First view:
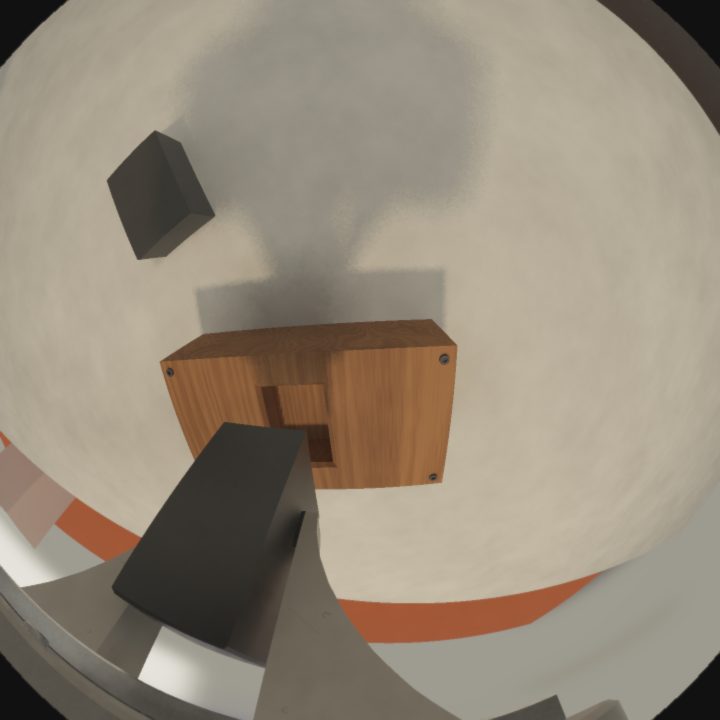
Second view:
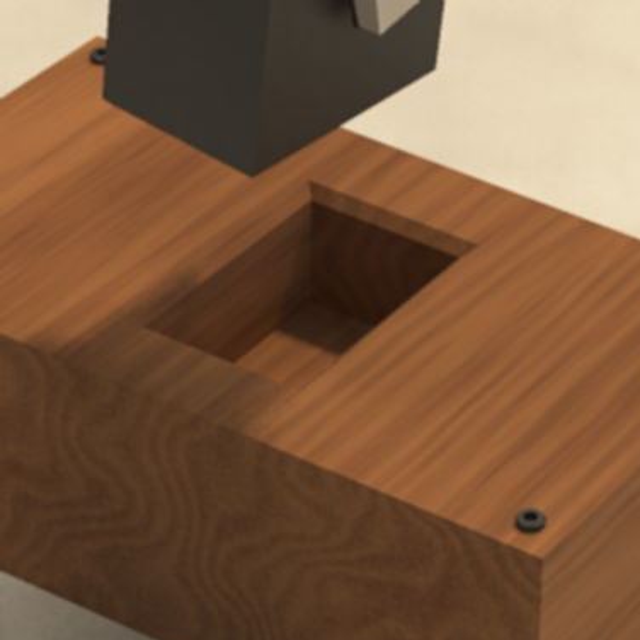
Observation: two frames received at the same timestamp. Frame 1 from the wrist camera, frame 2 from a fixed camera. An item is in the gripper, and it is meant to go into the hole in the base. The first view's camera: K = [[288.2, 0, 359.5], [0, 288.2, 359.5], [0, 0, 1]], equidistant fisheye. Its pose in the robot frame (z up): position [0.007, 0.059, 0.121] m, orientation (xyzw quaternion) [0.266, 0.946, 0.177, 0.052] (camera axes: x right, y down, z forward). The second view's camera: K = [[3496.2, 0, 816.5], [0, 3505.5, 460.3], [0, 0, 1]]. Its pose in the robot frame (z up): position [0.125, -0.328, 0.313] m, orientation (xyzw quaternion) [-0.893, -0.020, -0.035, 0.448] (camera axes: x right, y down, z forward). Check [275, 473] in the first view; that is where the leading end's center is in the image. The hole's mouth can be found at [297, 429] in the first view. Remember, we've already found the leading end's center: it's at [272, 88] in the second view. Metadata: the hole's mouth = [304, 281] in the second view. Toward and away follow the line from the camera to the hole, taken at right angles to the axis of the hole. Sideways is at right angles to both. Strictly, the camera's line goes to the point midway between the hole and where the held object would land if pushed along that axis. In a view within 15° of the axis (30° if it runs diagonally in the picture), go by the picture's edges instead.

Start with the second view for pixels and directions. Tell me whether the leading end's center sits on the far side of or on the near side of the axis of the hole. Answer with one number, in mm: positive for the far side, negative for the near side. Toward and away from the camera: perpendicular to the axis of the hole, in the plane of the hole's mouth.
-5.4
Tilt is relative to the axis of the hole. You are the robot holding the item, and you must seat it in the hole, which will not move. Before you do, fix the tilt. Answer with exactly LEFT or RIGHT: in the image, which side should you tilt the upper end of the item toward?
LEFT
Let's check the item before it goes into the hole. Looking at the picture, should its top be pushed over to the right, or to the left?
Left
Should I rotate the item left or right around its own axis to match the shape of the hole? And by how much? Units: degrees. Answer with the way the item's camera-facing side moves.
right, 3°
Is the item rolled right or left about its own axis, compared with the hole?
left
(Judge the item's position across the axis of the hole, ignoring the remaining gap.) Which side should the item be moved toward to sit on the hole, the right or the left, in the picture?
right
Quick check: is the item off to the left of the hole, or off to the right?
It's off to the left.
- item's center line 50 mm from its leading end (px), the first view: [219, 611]
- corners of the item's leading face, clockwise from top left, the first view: [228, 422], [304, 431], [317, 513], [255, 503]
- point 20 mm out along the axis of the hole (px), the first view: [288, 458]
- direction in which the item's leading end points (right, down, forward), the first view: [0.09, -0.41, 0.91]
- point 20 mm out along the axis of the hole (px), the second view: [303, 167]
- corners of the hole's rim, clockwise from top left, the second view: [141, 316], [311, 189], [460, 246], [297, 380]
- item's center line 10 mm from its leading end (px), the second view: [278, 28]
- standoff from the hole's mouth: 36.5 mm
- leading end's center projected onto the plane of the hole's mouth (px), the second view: [275, 301]
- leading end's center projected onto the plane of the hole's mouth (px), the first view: [295, 416]
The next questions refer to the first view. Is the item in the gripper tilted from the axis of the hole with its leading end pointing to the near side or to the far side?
near side
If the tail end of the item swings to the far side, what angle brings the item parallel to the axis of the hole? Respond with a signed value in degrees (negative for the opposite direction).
-4
